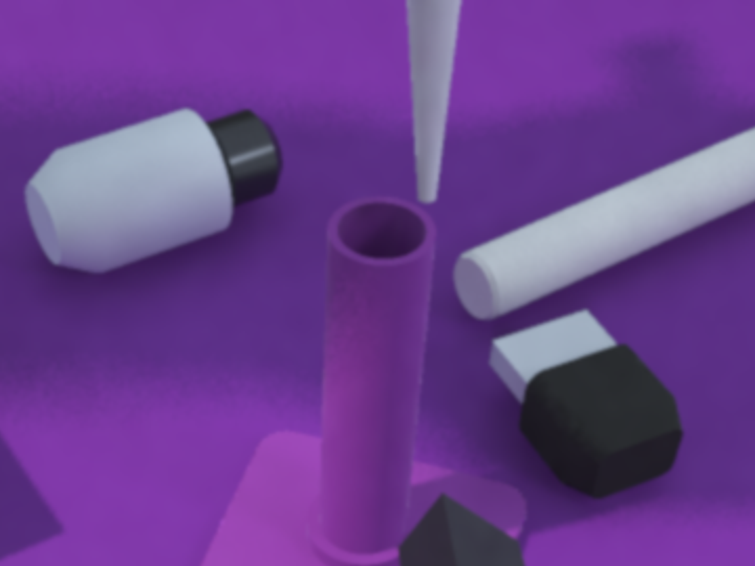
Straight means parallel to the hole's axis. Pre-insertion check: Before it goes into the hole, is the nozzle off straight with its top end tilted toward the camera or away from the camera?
Its top end is tilted 8° away from the camera.
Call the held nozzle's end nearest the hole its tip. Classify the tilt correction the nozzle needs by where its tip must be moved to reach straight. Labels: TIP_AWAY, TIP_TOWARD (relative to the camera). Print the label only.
TIP_AWAY
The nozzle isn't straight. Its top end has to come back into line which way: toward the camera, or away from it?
toward
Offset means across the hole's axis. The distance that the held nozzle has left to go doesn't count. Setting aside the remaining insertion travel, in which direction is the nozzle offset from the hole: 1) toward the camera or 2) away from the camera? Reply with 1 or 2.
2
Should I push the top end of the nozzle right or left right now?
Right
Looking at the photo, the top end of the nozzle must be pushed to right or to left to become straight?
right
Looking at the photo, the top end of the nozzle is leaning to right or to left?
left
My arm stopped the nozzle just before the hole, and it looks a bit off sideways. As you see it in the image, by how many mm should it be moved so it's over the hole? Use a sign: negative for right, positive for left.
+5.3 mm
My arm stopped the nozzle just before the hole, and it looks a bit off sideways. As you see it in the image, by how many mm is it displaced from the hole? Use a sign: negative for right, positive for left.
-5.3 mm
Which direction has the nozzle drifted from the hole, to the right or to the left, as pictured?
It has drifted to the right.
